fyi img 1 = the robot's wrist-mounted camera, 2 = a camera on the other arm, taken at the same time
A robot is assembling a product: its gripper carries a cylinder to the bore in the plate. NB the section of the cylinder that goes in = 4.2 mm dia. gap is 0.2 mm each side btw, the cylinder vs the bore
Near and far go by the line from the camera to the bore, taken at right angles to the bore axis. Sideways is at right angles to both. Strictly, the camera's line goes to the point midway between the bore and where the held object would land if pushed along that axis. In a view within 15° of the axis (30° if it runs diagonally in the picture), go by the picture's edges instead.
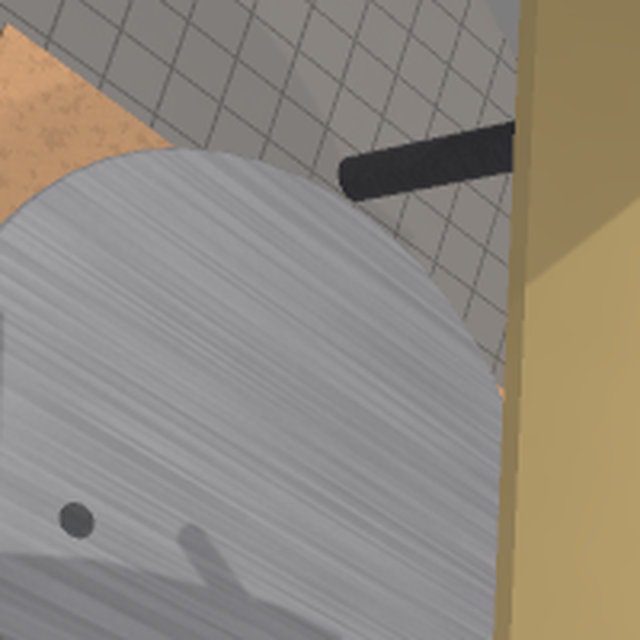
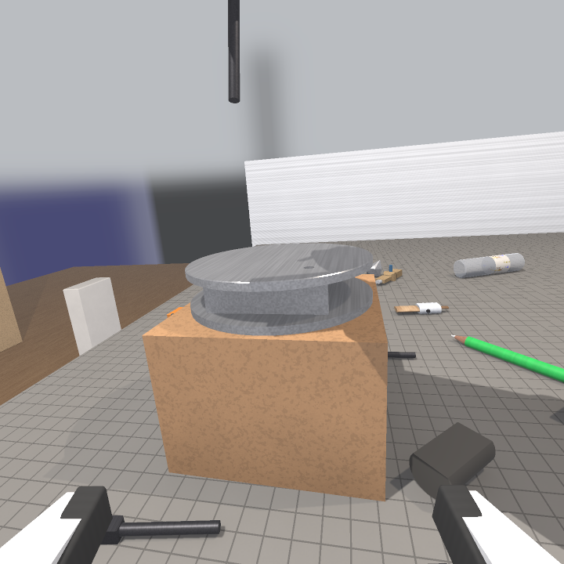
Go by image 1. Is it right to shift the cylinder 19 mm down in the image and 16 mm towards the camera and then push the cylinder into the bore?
No. Tilt the cylinder's back end 11 degrees up in the image and 6 degrees towards the camera, pivoting on its leading end. Then make that move, and slide it straight in.
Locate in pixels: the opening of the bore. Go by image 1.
(76, 520)
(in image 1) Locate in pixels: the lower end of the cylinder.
(353, 179)
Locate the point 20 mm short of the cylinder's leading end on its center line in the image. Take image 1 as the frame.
(500, 149)
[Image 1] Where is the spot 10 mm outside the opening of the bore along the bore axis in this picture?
(108, 507)
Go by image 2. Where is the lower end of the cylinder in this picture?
(234, 100)
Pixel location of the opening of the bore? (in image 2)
(309, 267)
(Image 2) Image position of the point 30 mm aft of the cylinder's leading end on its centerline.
(233, 14)
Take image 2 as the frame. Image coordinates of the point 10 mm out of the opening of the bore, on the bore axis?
(307, 243)
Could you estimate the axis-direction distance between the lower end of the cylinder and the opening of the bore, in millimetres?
64 mm
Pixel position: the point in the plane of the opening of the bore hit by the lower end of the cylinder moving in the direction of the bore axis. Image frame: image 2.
(250, 272)
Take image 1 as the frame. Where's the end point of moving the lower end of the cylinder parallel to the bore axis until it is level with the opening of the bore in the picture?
(92, 335)
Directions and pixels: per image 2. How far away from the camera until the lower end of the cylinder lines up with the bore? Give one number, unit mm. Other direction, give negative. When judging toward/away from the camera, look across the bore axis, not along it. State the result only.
+1
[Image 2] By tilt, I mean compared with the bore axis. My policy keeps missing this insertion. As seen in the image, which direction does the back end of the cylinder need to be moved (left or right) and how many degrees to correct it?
Left, 4 degrees
